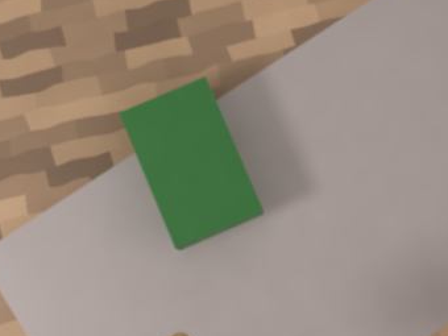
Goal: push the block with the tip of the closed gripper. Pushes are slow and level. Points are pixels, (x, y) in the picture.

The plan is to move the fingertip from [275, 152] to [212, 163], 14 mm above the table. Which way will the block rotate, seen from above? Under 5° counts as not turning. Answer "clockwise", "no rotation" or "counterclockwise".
no rotation
